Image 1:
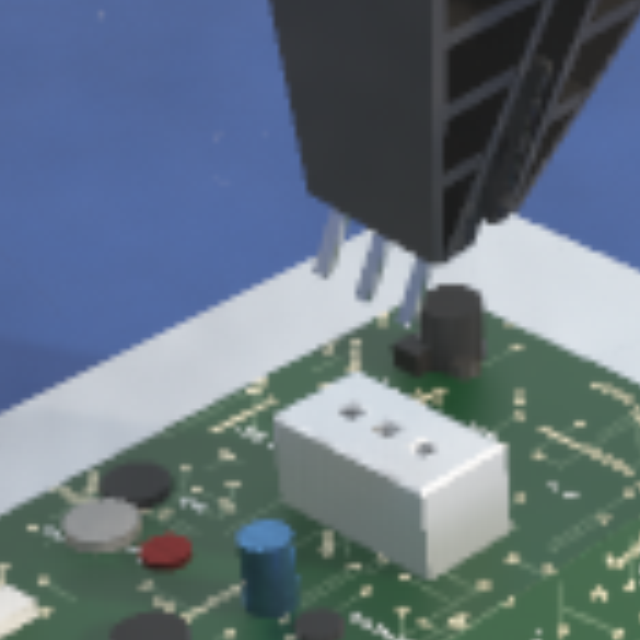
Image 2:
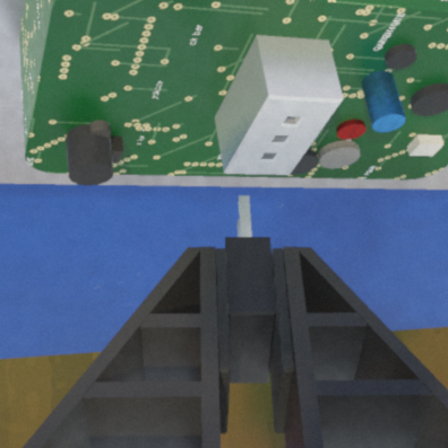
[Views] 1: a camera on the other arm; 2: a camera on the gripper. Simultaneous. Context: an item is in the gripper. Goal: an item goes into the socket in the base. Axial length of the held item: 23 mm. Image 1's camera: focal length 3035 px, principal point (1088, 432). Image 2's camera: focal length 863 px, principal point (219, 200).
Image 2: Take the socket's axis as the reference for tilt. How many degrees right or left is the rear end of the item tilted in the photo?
4° left.
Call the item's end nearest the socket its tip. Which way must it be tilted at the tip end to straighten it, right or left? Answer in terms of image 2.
left
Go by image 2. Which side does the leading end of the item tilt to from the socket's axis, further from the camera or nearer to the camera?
Further
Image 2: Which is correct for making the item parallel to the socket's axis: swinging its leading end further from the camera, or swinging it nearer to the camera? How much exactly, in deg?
Nearer, 18°
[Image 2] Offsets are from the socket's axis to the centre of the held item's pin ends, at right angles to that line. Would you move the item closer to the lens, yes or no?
Yes
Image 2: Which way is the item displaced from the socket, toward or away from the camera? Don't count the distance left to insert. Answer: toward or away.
away
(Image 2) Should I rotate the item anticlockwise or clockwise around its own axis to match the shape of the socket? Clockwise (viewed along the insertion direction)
Clockwise
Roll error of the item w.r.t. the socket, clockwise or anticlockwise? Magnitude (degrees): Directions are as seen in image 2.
Anticlockwise, 14°
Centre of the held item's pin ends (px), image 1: (364, 297)
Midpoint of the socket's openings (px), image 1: (388, 428)
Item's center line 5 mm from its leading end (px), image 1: (376, 257)
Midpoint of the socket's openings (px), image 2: (280, 140)
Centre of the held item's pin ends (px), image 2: (242, 223)
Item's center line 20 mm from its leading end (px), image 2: (248, 332)
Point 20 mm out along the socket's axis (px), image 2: (305, 262)
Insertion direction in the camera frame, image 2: [-0.14, -0.88, 0.45]
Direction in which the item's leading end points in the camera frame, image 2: [-0.02, -0.72, 0.70]
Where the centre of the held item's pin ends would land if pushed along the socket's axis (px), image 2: (232, 166)
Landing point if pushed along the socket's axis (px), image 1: (371, 379)
